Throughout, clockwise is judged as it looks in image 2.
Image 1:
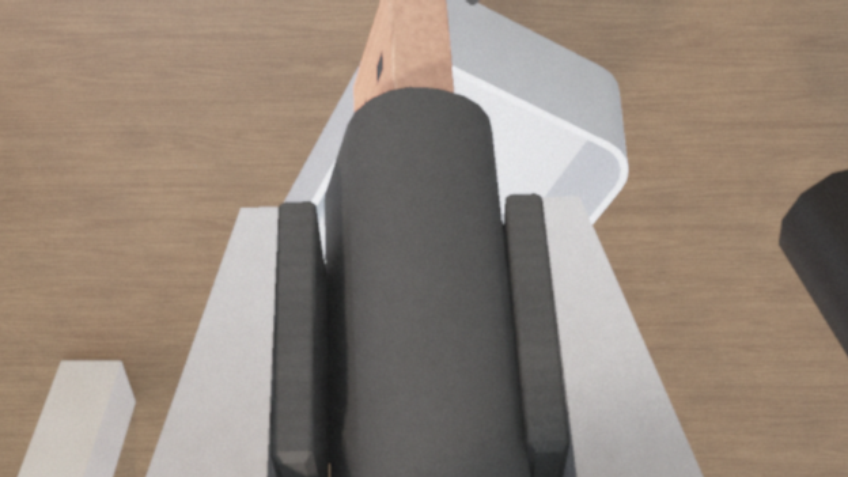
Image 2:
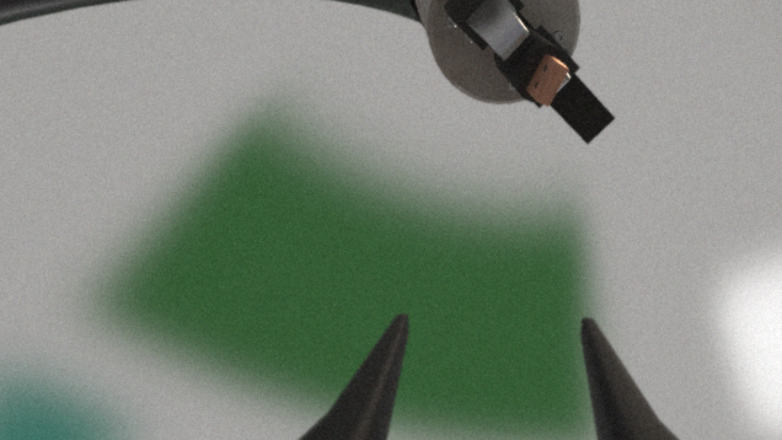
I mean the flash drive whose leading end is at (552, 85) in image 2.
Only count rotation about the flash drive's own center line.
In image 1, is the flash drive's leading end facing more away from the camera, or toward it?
away

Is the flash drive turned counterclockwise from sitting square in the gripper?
yes

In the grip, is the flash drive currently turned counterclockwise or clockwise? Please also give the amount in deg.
16° counterclockwise
